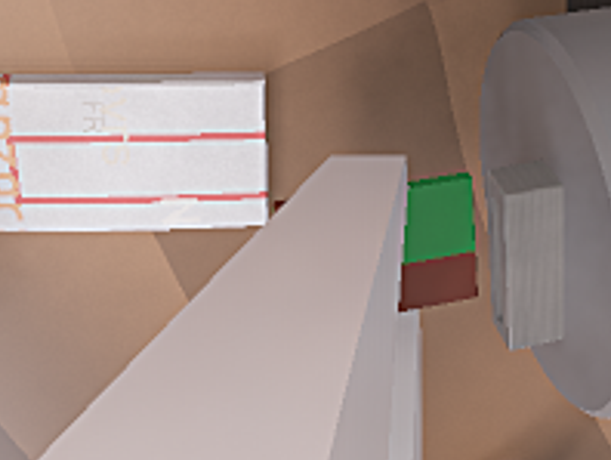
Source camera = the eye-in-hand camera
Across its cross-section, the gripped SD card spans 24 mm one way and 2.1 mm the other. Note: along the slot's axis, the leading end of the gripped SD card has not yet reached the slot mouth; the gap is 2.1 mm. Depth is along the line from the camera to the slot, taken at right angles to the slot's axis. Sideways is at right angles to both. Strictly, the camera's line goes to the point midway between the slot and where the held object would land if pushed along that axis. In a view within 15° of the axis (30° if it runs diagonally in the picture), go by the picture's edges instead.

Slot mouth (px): (497, 263)
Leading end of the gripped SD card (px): (473, 236)
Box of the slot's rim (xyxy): [492, 196, 502, 326]
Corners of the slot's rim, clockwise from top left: (492, 196), (498, 204), (502, 326), (497, 317)
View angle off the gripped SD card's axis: 77 deg
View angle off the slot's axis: 75 deg
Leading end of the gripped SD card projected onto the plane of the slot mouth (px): (485, 234)
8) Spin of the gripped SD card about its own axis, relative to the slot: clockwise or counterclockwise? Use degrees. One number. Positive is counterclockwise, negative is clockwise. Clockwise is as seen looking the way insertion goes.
0
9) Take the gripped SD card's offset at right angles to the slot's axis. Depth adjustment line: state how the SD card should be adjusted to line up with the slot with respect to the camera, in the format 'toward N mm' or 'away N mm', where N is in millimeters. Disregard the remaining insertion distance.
toward 3.3 mm
